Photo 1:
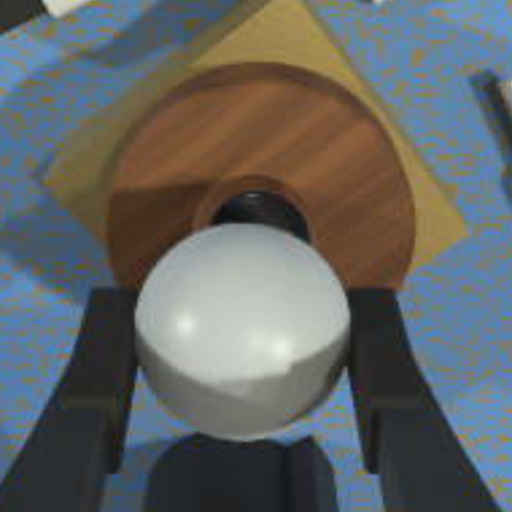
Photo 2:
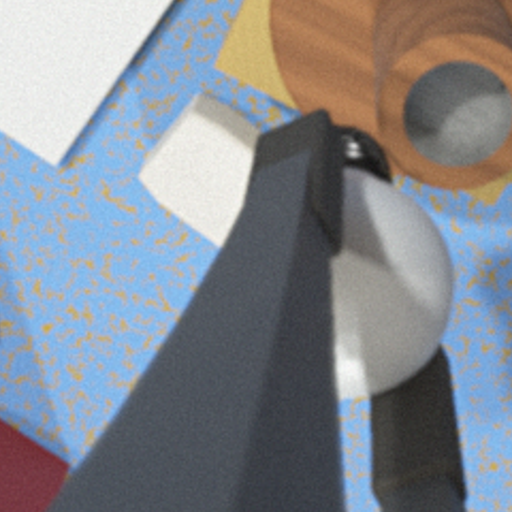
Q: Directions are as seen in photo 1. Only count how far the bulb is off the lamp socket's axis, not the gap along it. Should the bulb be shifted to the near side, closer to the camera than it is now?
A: No
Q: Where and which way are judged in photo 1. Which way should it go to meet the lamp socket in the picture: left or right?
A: Left
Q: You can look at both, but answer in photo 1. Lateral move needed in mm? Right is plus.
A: -0.9 mm
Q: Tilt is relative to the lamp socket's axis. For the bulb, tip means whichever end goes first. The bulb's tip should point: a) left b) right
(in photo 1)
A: a
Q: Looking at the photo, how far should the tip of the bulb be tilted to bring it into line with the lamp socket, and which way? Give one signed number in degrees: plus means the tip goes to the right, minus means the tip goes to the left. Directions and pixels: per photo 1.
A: -4°
